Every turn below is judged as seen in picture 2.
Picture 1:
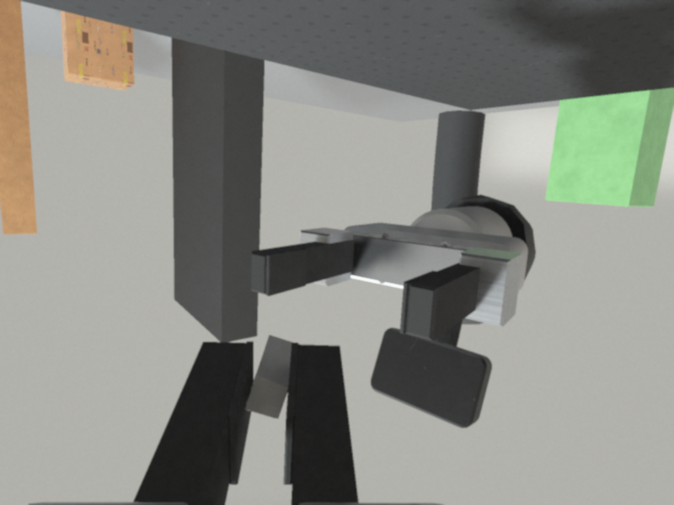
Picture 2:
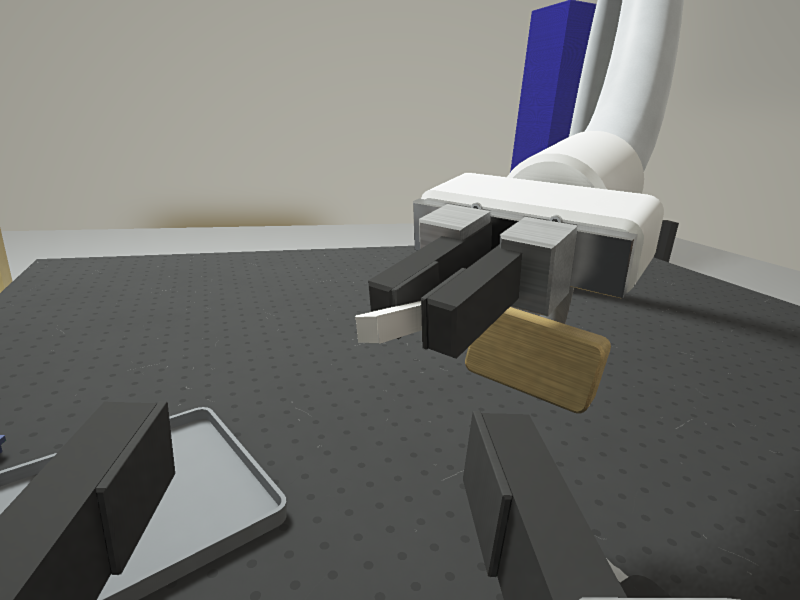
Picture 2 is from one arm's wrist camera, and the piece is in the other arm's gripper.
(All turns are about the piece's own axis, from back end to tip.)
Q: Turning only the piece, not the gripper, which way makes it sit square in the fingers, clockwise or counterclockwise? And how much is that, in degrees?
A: Clockwise, 16°
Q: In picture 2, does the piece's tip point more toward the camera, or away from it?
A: Toward
